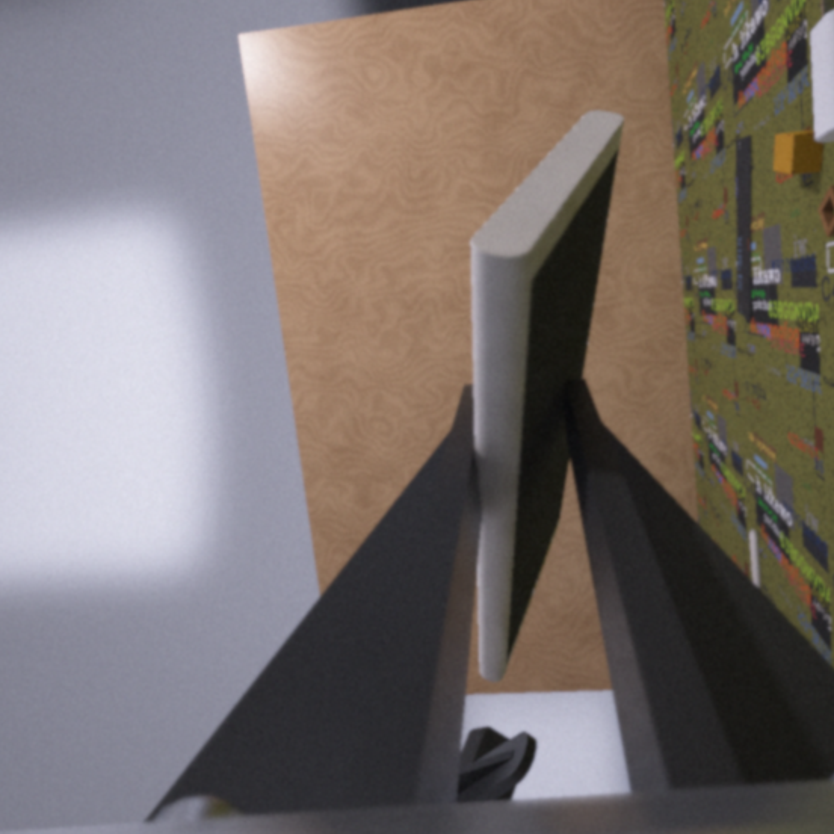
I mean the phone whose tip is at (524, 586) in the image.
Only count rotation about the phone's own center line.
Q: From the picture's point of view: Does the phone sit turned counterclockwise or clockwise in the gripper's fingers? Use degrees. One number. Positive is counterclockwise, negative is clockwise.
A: -21.9
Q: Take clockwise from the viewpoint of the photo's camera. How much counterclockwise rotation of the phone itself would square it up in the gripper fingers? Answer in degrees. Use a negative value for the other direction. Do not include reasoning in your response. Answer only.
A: 21.9
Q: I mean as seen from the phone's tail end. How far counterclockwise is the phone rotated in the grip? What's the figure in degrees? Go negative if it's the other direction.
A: -21.9
